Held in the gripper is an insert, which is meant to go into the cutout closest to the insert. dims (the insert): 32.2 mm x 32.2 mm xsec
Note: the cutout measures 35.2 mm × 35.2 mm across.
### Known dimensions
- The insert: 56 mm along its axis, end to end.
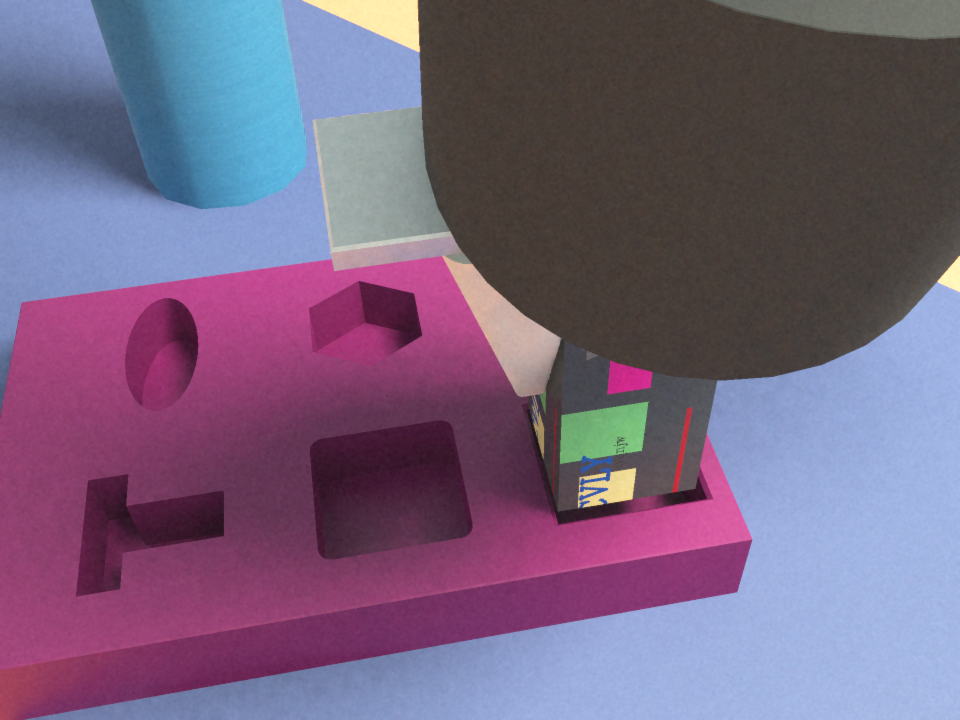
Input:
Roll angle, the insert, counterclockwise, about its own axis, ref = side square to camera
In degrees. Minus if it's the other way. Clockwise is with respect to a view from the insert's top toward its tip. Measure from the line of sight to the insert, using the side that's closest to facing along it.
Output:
19
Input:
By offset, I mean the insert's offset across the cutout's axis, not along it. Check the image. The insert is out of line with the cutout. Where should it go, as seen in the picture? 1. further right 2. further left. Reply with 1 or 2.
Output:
1
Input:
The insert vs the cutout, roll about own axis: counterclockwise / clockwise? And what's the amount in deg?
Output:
0°
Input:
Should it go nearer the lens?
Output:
No
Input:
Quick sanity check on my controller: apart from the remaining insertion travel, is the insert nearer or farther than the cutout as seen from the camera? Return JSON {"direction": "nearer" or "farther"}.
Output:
{"direction": "nearer"}
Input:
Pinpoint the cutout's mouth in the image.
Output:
(613, 449)
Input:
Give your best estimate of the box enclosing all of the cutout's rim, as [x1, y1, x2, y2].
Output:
[526, 385, 707, 521]
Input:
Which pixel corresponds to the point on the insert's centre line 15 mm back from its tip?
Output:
(612, 404)
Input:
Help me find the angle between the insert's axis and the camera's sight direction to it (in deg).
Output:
39
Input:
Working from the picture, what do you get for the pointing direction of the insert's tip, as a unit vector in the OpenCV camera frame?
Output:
[0.03, 0.68, 0.73]
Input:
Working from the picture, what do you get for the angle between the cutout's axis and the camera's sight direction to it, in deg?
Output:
39
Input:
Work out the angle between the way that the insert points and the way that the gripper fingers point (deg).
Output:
19
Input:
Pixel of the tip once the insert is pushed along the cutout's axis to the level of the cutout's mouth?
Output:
(608, 451)
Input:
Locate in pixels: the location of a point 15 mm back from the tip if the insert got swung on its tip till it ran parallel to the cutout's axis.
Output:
(612, 404)
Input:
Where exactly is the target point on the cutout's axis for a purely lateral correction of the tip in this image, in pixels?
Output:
(613, 443)
